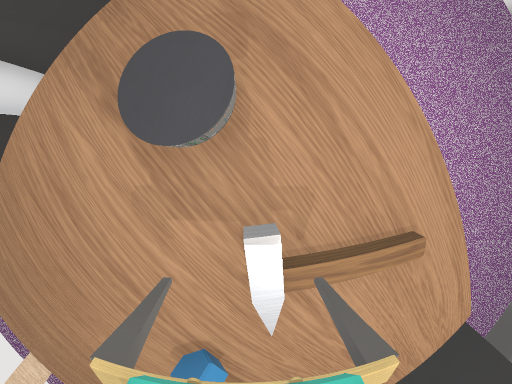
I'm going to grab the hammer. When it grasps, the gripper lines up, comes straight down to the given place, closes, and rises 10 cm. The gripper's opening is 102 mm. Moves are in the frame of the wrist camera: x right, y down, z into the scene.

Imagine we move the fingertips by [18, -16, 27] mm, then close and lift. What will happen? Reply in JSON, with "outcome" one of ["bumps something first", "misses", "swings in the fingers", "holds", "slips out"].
{"outcome": "holds"}

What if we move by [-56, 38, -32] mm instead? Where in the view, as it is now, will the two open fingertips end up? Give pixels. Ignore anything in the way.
[96, 328] and [233, 350]

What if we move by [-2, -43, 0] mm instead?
[164, 219] and [314, 220]
